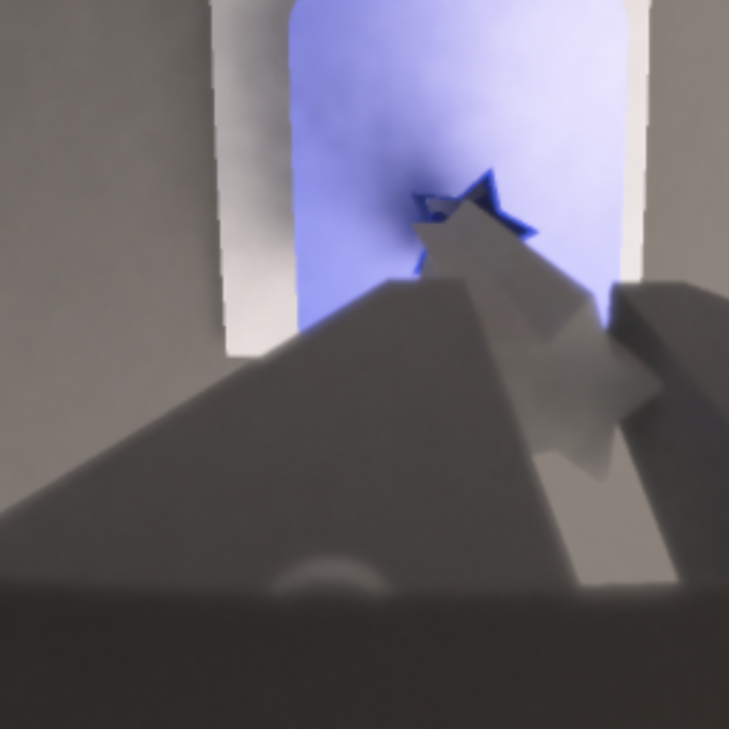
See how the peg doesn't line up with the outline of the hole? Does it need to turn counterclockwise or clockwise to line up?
clockwise

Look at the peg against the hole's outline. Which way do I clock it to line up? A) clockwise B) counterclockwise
A

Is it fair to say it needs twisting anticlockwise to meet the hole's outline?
No

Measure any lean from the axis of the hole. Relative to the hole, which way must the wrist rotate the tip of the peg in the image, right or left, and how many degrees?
Right, 3.1 degrees

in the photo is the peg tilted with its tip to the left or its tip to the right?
left

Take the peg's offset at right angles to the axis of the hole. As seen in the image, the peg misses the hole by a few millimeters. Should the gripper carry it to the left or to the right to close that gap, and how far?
To the right, 3 mm

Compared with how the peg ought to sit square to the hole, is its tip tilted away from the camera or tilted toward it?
Away from the camera
